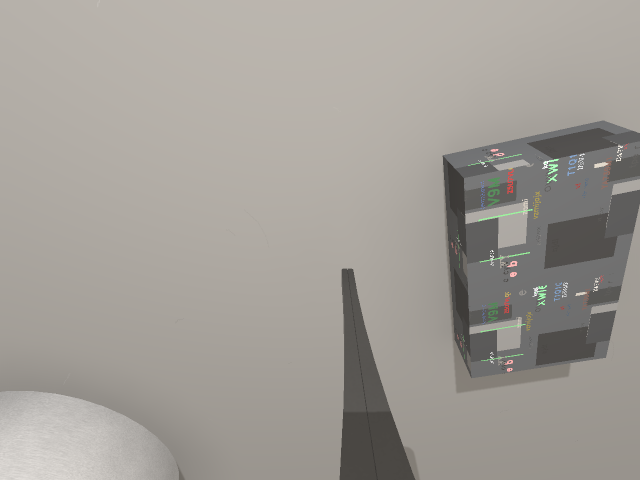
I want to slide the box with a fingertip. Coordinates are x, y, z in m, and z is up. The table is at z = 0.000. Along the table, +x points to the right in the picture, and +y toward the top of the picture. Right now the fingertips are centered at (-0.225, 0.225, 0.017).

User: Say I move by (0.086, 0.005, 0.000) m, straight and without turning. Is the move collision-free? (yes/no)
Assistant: no

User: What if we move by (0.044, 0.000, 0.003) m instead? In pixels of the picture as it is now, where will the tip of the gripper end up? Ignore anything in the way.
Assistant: (465, 277)

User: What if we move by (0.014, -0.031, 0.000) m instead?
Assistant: (378, 333)

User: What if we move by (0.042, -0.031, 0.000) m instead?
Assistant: (442, 331)

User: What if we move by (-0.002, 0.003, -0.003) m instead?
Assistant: (342, 262)

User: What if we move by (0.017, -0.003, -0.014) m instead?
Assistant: (385, 259)
